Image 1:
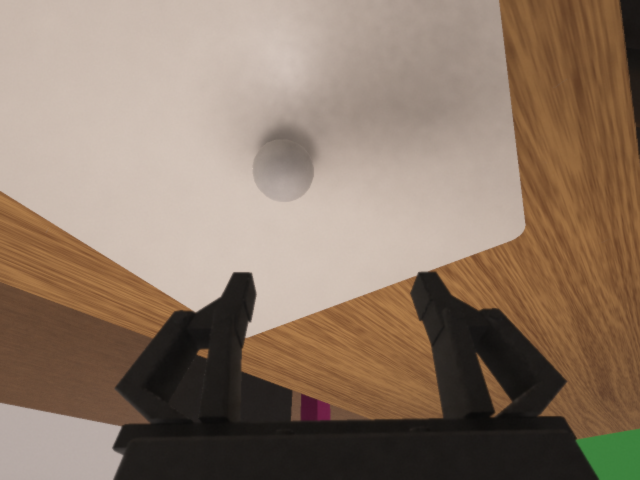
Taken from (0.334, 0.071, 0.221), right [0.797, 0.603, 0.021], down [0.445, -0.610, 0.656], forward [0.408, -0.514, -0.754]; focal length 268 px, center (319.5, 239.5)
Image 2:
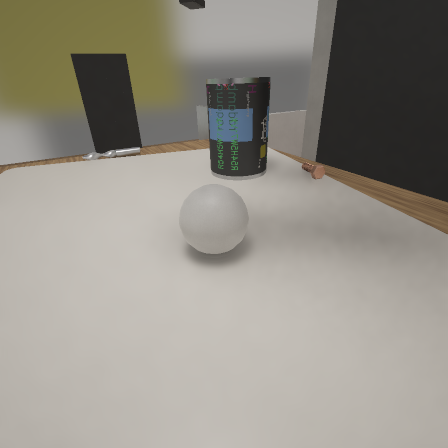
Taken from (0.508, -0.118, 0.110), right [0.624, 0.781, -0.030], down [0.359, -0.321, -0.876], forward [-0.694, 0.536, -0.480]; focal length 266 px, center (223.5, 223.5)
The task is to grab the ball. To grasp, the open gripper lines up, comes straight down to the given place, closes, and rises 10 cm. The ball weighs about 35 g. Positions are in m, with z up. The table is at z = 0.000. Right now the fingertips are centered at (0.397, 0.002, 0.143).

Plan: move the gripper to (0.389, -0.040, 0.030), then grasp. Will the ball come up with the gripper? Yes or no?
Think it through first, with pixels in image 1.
Open fingertips: (243, 200) and (329, 200)
Their height above the table: 0.030 m
Way in: clear.
The fingers overlap it by 0.012 m from their tips.
They meet a corner or a slope.
That's too steep for friction to hold.
Answer: No
